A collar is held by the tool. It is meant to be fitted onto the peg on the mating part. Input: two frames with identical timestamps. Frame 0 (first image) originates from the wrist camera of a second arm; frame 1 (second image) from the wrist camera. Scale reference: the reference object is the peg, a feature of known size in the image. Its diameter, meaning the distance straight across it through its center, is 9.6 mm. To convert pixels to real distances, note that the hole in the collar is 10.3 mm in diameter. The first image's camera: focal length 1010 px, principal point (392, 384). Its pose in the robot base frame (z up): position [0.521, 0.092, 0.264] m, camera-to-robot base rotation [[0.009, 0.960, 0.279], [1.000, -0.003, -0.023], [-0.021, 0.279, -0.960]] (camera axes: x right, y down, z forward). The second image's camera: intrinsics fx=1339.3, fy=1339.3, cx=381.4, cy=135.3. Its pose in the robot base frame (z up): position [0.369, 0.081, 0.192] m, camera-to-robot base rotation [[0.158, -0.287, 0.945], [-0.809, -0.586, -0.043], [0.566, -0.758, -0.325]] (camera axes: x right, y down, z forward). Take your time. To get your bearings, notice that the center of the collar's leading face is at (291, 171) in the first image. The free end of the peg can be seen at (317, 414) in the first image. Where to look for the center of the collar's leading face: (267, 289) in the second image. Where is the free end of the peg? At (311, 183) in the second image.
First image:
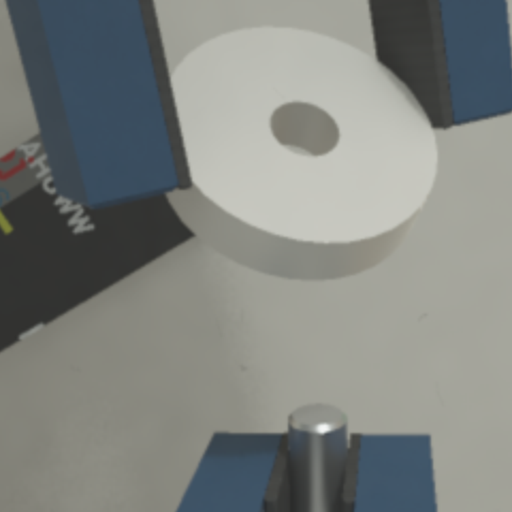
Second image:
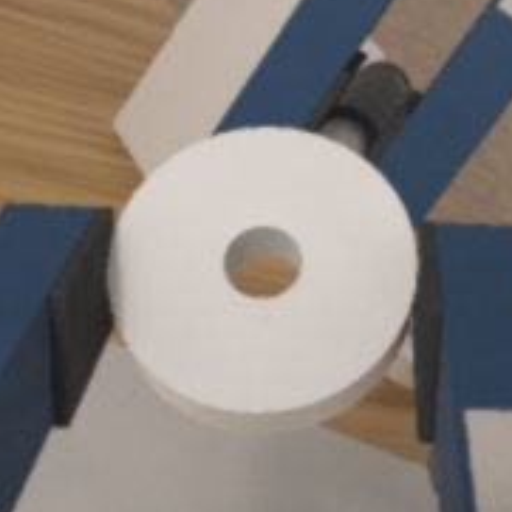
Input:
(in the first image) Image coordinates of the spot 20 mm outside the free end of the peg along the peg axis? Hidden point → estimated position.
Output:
(315, 296)
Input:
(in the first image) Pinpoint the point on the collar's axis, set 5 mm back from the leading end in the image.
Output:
(298, 149)
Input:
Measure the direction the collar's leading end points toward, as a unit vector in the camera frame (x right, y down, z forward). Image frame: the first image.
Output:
[-0.28, 0.48, 0.83]
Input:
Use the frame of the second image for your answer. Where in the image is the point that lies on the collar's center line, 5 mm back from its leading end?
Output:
(264, 275)
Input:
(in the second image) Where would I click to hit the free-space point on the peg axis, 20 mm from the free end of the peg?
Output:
(290, 211)
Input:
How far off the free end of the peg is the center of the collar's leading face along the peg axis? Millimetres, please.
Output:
37.8 mm
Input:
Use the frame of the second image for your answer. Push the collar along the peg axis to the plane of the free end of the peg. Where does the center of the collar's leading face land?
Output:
(310, 225)
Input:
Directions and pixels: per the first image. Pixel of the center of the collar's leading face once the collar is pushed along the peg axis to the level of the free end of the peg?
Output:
(297, 398)
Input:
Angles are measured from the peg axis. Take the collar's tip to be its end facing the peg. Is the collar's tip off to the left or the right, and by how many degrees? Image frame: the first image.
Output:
The left, 13°
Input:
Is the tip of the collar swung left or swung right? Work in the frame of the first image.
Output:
It's swung left.
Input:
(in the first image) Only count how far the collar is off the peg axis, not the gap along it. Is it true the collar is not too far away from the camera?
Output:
No
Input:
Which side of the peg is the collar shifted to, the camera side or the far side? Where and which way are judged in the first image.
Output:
The far side, 6.1 mm.
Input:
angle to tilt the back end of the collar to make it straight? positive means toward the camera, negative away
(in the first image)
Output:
-37°
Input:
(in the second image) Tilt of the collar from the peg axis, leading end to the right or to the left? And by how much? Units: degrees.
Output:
6° left
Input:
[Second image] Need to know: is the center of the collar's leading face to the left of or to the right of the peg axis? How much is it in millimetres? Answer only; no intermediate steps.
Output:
0.3 mm left
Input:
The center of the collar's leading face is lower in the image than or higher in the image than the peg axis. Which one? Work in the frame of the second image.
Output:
lower
